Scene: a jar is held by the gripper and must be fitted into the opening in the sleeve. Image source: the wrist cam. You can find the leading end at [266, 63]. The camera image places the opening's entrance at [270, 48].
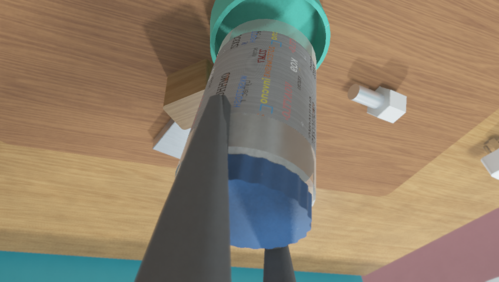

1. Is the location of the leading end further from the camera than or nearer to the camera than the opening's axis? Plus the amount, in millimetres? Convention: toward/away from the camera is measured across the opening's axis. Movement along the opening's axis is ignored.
5.6 mm further
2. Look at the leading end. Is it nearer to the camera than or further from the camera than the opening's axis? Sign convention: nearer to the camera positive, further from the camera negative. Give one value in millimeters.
-5.6
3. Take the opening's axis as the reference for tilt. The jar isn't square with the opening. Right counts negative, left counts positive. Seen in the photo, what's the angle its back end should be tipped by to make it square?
-12.0°
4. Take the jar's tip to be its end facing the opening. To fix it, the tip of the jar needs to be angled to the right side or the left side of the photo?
It needs to be angled to the left side.
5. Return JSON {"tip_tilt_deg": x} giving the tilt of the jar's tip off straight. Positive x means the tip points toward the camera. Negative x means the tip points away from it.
{"tip_tilt_deg": -3.1}
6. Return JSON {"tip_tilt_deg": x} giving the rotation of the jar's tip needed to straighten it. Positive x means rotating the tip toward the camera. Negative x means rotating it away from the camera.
{"tip_tilt_deg": 3.1}
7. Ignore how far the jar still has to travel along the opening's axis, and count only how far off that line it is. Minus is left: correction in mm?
4.4 mm
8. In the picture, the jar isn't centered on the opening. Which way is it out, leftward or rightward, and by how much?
Leftward, 4.4 mm
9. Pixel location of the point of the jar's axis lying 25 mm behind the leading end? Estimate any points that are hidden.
[262, 86]
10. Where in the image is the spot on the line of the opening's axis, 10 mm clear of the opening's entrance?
[272, 56]
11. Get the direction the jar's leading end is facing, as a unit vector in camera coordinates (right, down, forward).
[0.14, -0.75, 0.65]
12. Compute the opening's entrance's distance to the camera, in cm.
22.2 cm
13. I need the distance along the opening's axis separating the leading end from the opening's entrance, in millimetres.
8.0
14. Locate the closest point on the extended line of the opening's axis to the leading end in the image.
[271, 54]
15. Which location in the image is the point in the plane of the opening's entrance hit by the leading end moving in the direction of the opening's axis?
[265, 56]
